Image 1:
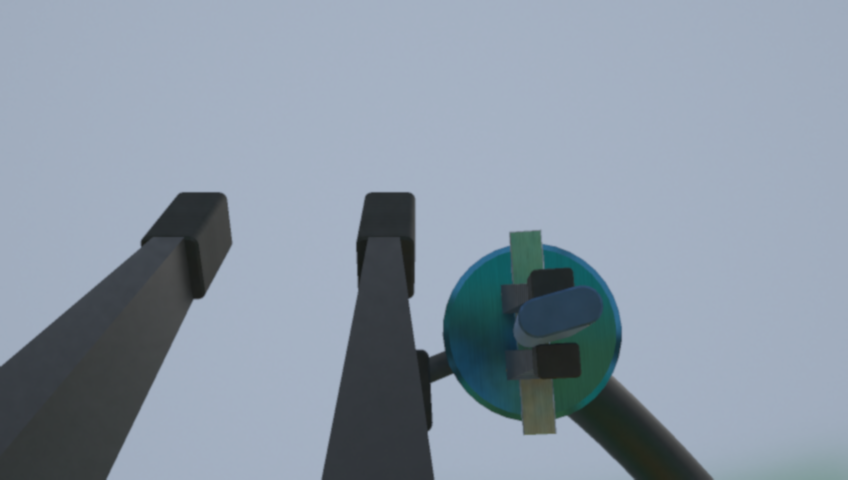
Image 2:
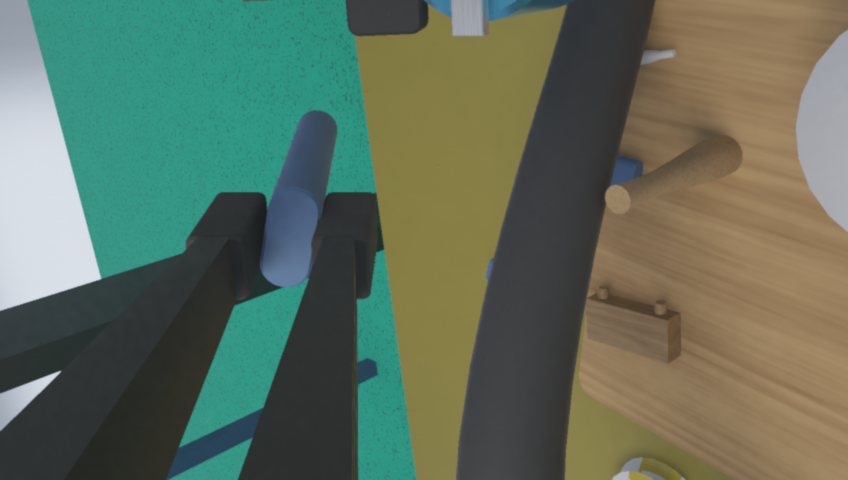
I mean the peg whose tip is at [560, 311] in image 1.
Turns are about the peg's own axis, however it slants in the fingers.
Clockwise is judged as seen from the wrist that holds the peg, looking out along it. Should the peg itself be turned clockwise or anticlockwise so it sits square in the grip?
Anticlockwise

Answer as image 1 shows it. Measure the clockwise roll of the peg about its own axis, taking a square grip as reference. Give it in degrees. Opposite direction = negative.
-13

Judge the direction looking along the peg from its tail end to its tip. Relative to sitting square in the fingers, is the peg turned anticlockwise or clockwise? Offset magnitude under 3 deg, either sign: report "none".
Clockwise

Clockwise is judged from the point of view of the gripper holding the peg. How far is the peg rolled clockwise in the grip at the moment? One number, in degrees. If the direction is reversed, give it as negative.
+13
